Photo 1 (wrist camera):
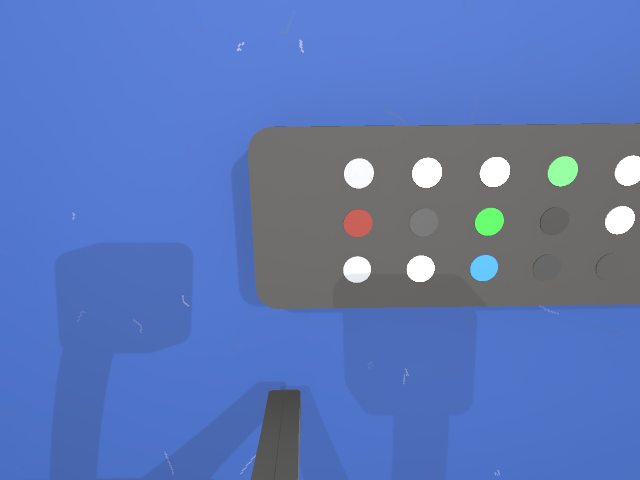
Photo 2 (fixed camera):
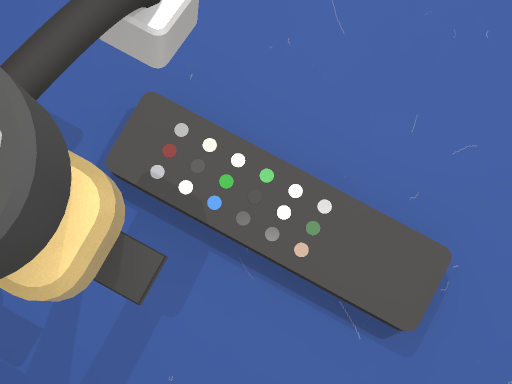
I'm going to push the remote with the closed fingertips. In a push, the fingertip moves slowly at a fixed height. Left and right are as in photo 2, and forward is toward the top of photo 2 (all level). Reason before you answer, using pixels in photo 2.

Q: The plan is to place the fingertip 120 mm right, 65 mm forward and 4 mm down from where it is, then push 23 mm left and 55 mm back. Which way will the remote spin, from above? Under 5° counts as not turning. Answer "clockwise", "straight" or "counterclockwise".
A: Center of mass: [276, 211]
Path: [321, 105] to [276, 210]
The line of the push goes through the center of mass.
That leaves almost no lever to turn it.
Answer: straight
